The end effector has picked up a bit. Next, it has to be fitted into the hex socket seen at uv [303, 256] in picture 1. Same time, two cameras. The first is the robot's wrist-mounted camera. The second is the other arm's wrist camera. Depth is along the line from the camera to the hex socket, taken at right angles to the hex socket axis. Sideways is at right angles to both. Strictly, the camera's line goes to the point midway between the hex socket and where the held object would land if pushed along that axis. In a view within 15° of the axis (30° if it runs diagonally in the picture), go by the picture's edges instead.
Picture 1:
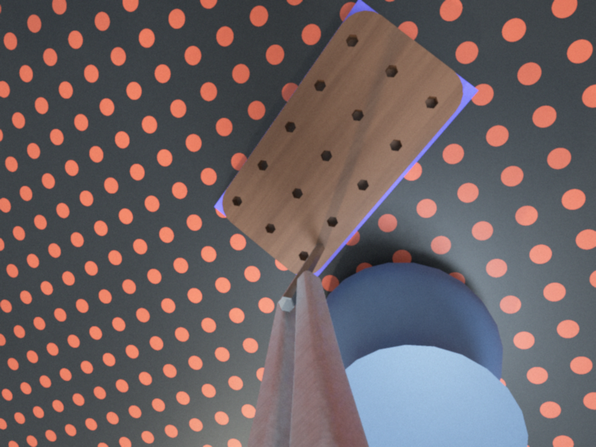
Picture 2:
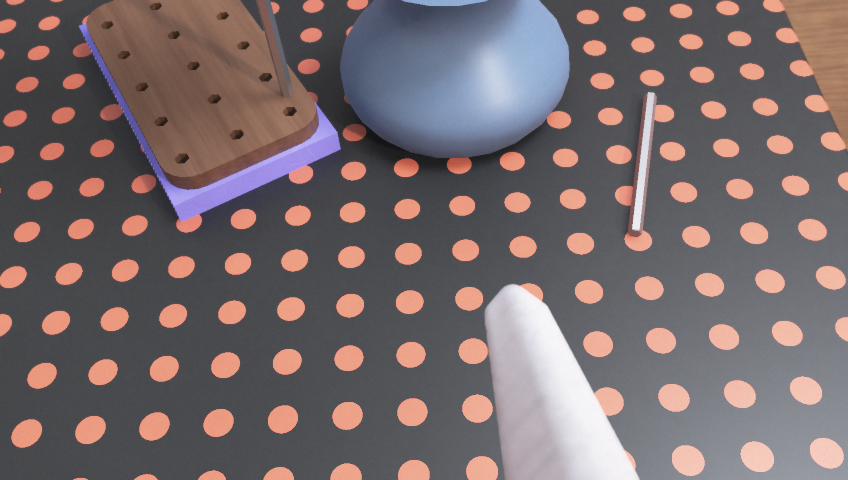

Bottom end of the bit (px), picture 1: (320, 247)
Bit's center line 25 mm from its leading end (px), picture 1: (311, 261)
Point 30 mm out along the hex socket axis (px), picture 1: (291, 274)
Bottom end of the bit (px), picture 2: (287, 94)
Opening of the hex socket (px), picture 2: (289, 111)
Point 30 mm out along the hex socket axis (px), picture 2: (274, 52)
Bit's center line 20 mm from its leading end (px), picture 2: (277, 55)
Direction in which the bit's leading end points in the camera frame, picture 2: [0.06, 0.60, 0.80]
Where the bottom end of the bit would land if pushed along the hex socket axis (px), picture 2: (287, 94)
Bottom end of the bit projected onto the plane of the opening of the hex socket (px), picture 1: (320, 247)

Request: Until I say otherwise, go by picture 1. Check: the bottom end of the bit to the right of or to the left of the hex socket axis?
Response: Right

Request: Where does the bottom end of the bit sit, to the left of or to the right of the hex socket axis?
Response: Right

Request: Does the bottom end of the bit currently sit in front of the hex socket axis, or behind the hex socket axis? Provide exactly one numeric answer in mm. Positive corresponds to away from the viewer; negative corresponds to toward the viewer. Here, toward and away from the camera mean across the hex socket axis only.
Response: -8.5

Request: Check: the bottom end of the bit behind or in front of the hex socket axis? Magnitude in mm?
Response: 8.5 mm in front
